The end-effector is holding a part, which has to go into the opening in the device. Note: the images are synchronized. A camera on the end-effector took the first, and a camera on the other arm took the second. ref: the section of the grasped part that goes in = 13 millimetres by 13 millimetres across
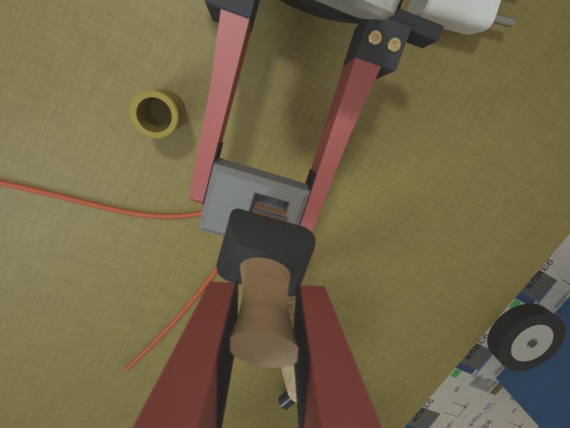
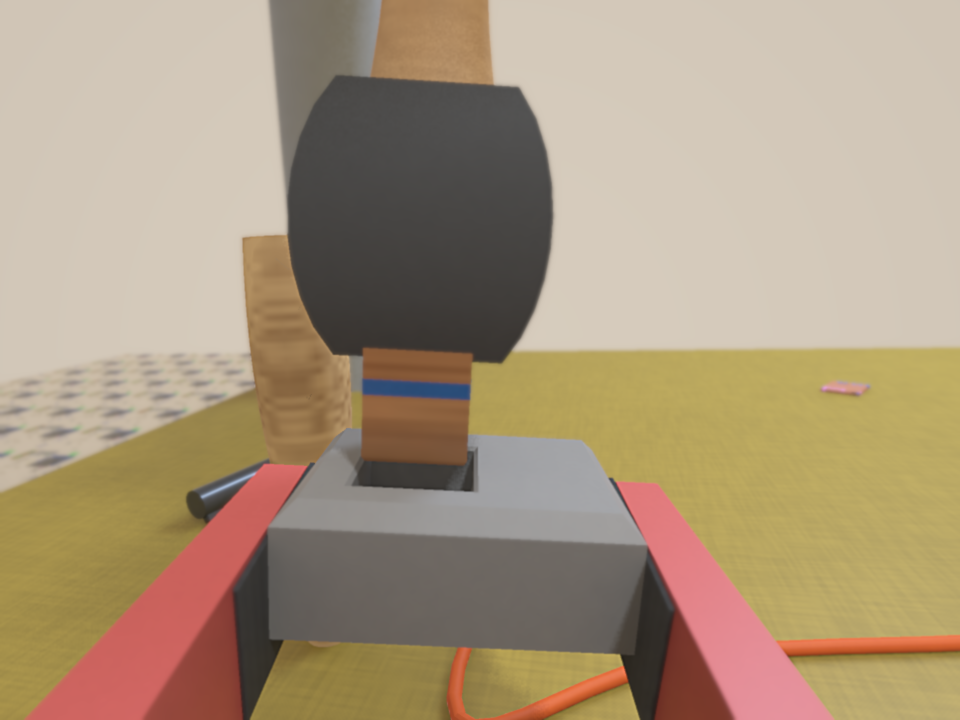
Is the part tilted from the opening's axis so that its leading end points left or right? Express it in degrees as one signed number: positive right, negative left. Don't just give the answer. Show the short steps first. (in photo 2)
Leading end at (418, 446)
50 mm back along its center line: (434, 41)
If it were straight, that would be at (434, 42)
The difference has a component of 0.3 px left
At about 8.56 px/mm, that's 0.3 / 8.56 = 0.0 mm
Its tail end leans asin(0.0 / 50) = 0° that way
Answer: 0
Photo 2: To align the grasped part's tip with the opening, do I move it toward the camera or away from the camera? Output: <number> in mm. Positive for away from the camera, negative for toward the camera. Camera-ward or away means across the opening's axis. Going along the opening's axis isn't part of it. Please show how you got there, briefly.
Photo 2: leading end at (418, 446), opening at (418, 464)
Photo 1: leading end at (266, 220), opening at (267, 214)
Let g be the gap along the axis, d the offset away from photo 2's camera, and s the offset to the right in photo 2
s ≈ 0.0 mm
In photo 2 it looks 2.4 mm out along the axis: 0.93 g + 0.37 d = 2.4
In photo 1 it looks 2.3 mm out along the axis: 0.33 g + 0.93 d - 0.18 s = 2.3
Solving: g = 1.9 mm, d = 1.8 mm
Answer: -1.8
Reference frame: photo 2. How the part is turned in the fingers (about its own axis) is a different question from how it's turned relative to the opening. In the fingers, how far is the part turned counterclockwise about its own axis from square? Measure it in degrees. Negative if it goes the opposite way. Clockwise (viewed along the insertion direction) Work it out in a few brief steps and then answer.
Across its leading end, its midline runs from (372, 443) to (464, 448)
Square in the fingers, that would run from (372, 447) to (463, 444)
So it's rolled about 14° clockwise
Answer: -14
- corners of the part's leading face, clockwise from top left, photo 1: (256, 202), (284, 210), (276, 236), (248, 229)
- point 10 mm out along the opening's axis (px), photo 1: (267, 222)
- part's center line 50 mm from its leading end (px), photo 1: (265, 282)
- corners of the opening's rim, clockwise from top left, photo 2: (371, 442), (474, 447), (474, 490), (349, 484)
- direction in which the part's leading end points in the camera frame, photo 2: [-0.06, 0.98, 0.19]
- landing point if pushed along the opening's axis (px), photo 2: (418, 459)
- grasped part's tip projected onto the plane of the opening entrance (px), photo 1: (266, 218)
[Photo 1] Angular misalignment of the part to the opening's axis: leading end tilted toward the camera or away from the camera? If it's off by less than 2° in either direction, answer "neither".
neither
